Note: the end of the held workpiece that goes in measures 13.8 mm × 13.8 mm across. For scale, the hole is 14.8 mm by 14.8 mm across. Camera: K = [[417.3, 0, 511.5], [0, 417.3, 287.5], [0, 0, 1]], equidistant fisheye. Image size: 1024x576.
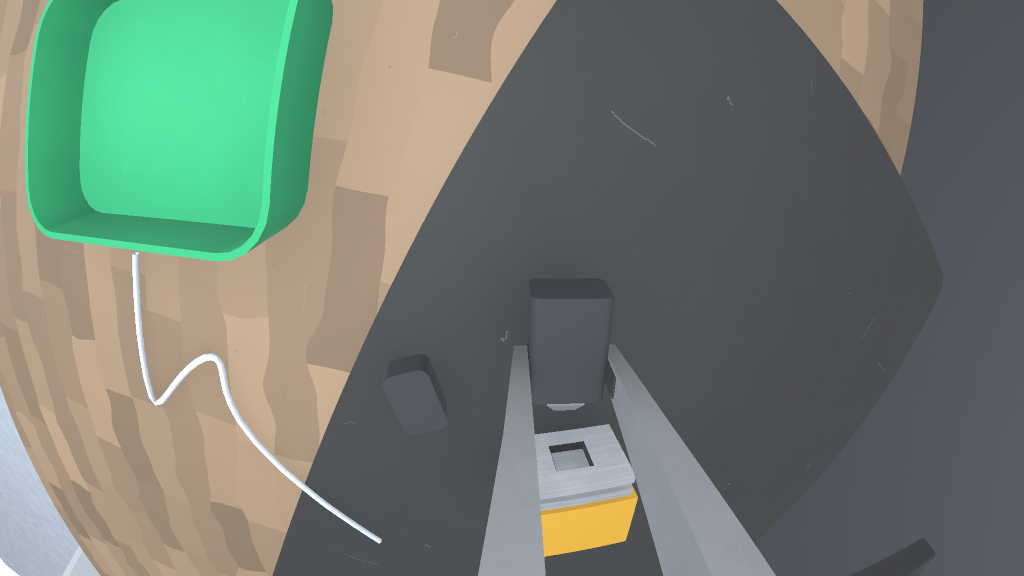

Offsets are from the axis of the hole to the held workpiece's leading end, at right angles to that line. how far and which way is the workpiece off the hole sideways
4 mm left
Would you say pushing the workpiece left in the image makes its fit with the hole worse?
Yes
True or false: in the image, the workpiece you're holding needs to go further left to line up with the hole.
False
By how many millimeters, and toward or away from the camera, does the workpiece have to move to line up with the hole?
4 mm toward the camera.
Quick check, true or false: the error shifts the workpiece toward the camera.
False
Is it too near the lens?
No
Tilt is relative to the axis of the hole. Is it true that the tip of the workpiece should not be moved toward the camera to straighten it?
Yes
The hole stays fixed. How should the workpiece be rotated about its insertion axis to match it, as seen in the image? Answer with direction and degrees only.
counterclockwise 8 degrees
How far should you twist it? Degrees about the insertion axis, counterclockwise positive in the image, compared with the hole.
+8
